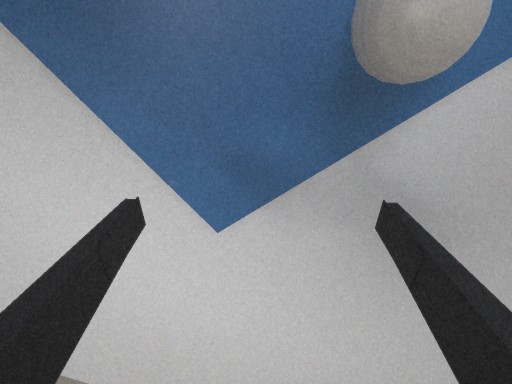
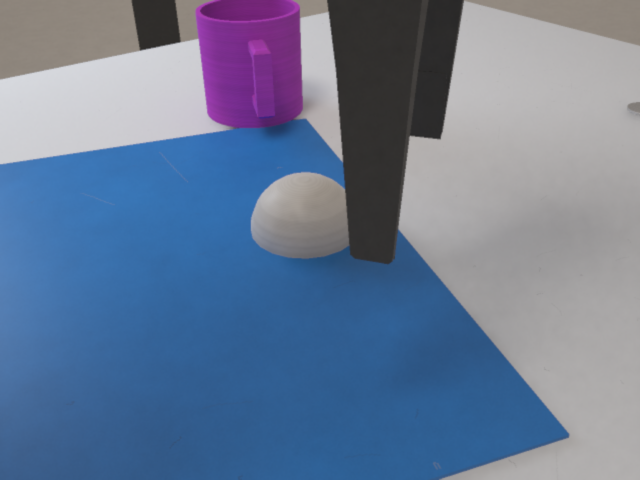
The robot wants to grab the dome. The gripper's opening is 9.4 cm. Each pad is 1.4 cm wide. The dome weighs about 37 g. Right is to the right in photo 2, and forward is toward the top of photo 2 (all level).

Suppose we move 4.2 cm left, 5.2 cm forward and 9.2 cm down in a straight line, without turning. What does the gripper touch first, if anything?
The dome
